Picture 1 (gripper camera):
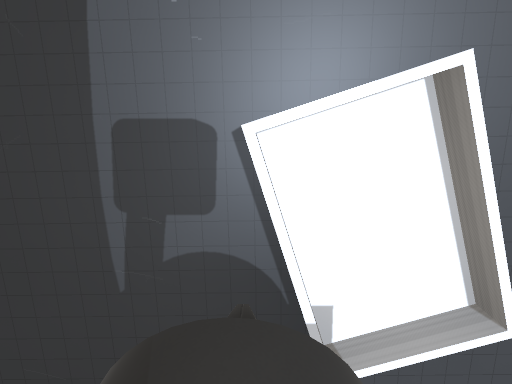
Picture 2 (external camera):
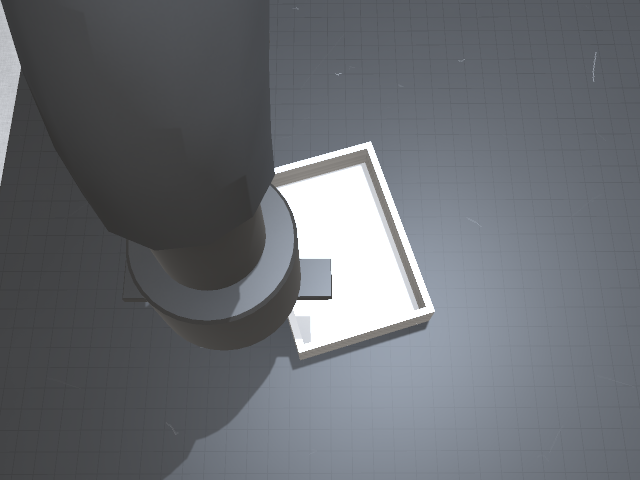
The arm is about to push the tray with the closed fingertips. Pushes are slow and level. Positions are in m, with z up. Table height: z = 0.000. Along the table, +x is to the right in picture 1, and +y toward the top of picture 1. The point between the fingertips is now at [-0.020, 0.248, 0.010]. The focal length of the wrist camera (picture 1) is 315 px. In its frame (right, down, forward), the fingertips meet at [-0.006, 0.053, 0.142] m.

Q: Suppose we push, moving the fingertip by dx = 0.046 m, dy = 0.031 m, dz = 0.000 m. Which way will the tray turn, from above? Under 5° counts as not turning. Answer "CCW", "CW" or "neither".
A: neither

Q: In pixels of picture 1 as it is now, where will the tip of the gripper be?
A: [349, 245]

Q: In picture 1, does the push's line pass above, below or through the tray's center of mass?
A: Through it
